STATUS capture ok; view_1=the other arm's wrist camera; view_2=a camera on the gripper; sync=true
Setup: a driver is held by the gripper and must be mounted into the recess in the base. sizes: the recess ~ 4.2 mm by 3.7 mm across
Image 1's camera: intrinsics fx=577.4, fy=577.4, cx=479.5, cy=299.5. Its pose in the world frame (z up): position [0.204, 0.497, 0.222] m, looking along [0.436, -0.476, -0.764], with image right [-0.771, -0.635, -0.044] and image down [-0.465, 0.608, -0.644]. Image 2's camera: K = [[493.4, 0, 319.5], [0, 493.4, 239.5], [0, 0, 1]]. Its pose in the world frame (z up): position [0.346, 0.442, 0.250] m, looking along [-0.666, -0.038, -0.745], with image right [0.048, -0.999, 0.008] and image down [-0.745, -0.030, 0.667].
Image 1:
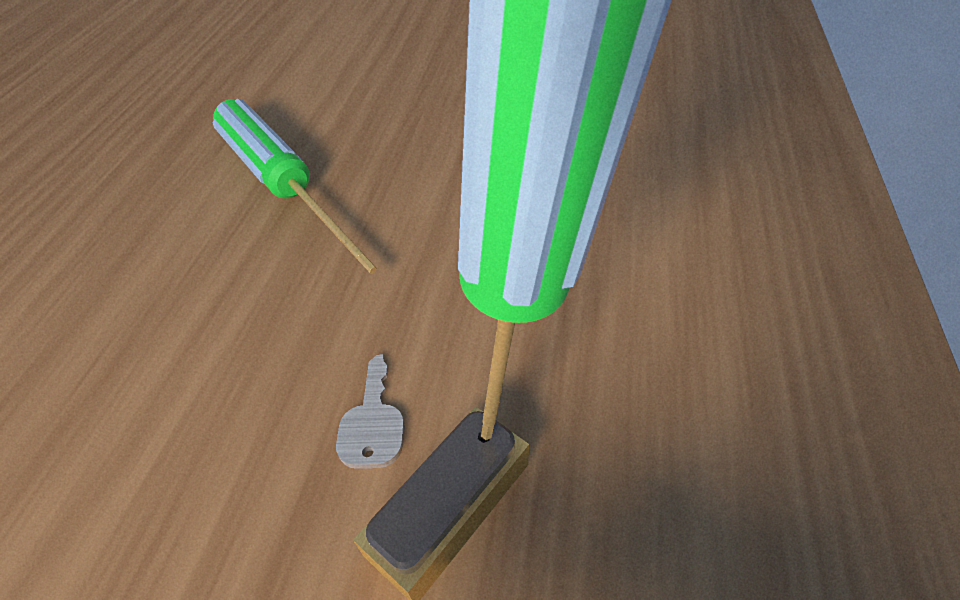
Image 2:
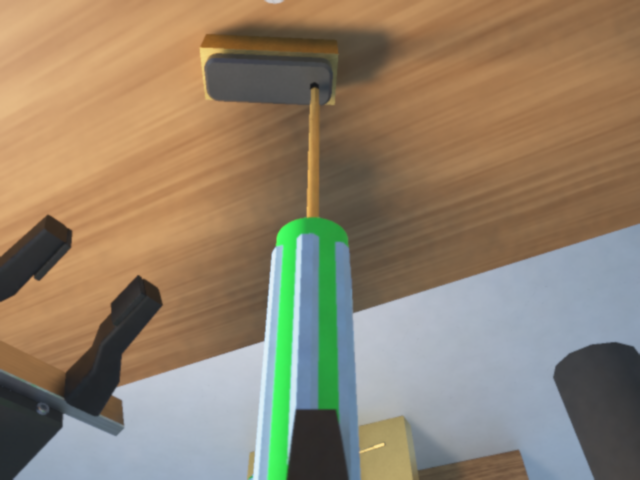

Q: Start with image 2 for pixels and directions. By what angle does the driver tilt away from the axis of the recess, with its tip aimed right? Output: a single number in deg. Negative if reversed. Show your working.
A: Tip at (314, 91)
50 mm back along its center line: (313, 176)
If it were straight, that would be at (315, 159)
The difference has a component of 1.5 px left
At about 3.05 px/mm, that's 1.5 / 3.05 = 0.5 mm
Its tail end leans asin(0.5 / 50) = 1° that way, so its tip points right
Answer: 1
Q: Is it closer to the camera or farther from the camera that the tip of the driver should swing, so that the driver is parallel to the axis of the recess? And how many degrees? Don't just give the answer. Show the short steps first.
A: If it were straight, the driver would be seen about 25° from end-on
It's seen about 33° from end-on
Its tail end leans 33 - 25 = 8° farther from the camera, so its tip points closer to the camera
Answer: farther, 8°
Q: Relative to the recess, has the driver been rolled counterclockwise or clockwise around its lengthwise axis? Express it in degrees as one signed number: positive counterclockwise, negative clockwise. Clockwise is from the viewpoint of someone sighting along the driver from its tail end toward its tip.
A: 1
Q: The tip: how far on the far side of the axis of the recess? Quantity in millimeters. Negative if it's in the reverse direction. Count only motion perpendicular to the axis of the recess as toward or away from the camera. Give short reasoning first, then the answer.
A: Image 2: tip at (314, 91), recess at (314, 86)
Image 1: tip at (486, 434), recess at (484, 436)
Let g be the gap along the axis, d the offset away from image 2's camera, and s the offset to the right in image 2
s ≈ 0.2 mm
In image 2 it looks 1.7 mm out along the axis: 0.42 g + 0.91 d = 1.7
In image 1 it looks 0.6 mm out along the axis: 0.45 g - 0.59 d + 0.67 s = 0.6
Solving: g = 2.2 mm, d = 0.9 mm
Answer: 0.9
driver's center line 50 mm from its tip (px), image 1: (501, 351)
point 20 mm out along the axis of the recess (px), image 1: (481, 403)
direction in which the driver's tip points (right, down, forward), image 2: [0.00, -0.76, 0.65]
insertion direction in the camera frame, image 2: [-0.01, -0.67, 0.75]
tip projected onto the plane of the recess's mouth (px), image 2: (314, 88)
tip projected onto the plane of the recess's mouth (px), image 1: (486, 437)
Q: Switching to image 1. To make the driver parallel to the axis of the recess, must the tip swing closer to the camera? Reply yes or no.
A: yes
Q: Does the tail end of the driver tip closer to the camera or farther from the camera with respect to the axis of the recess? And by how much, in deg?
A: closer, 6°
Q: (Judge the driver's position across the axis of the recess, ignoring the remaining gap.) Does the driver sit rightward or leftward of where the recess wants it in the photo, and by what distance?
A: Rightward, 0.8 mm
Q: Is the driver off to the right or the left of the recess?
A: It's off to the right.
